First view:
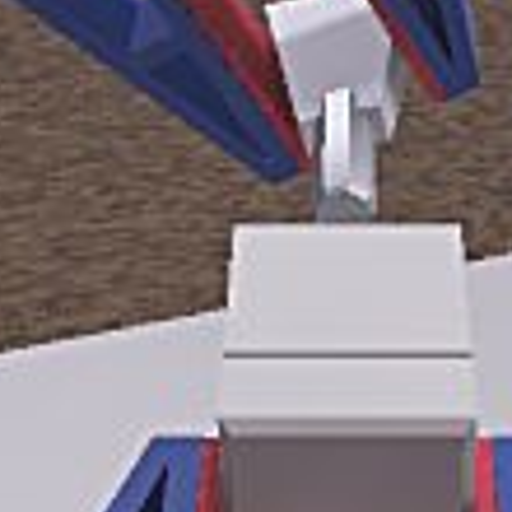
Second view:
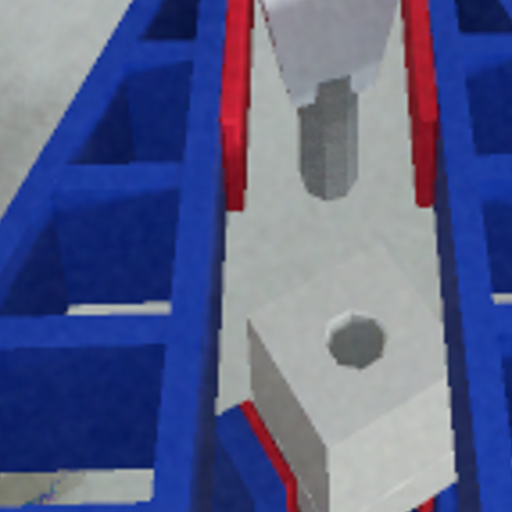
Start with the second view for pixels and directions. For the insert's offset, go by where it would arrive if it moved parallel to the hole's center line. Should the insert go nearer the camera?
Yes

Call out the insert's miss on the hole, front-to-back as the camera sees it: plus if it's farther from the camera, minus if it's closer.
+3.9 mm

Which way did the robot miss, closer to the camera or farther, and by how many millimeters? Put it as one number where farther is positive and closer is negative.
+3.9 mm

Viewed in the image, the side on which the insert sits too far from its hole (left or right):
Left

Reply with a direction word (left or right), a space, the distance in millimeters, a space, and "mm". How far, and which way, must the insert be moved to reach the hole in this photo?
right 2.7 mm
